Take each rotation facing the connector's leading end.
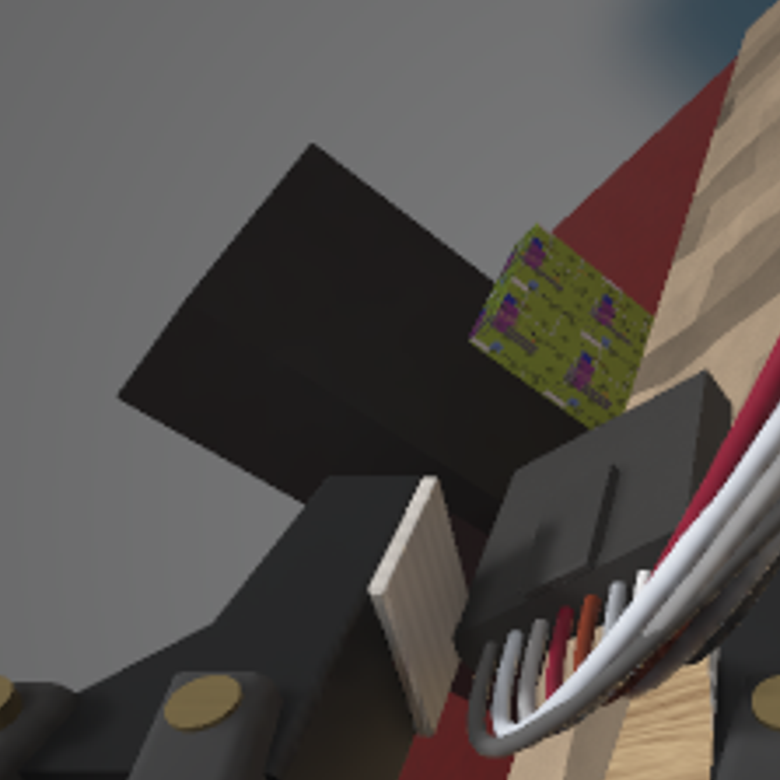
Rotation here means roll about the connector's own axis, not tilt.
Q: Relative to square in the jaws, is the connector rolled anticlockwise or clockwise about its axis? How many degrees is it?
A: clockwise, 30.7°
